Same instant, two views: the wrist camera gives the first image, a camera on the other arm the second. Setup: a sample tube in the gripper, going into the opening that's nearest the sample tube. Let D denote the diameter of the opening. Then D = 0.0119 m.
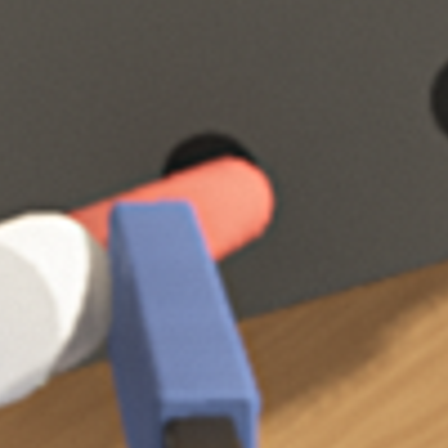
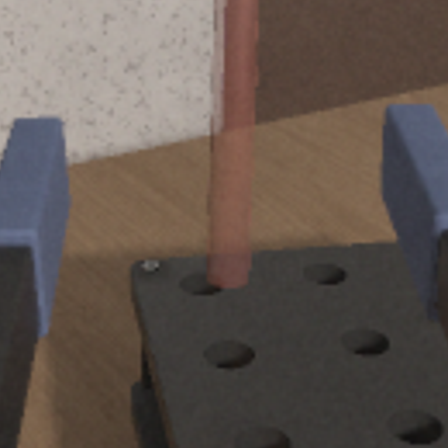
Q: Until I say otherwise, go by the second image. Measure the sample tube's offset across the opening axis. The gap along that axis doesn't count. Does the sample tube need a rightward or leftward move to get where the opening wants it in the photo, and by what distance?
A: Rightward, 0.9 mm

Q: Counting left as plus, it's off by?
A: 0.9 mm

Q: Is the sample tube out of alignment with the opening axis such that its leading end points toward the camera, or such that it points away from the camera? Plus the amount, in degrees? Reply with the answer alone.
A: Toward, 10.4°

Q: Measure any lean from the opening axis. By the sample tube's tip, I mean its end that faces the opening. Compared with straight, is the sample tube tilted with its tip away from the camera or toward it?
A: It's tilted with its tip toward the camera.

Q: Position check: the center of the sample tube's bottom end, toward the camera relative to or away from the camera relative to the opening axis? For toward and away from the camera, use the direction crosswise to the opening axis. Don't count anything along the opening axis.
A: Toward

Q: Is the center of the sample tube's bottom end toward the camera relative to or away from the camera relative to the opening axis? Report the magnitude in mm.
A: Toward, 2.5 mm
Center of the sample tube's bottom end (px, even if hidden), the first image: (229, 201)
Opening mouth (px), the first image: (209, 181)
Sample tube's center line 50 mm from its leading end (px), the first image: (117, 256)
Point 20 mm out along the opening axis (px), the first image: (205, 194)
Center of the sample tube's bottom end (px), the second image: (227, 281)
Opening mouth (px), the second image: (229, 354)
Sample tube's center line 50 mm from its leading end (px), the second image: (234, 56)
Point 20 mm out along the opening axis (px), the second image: (231, 278)
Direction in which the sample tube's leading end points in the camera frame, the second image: [-0.03, 0.97, 0.23]
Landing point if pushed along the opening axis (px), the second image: (224, 360)
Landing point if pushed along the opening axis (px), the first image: (231, 187)
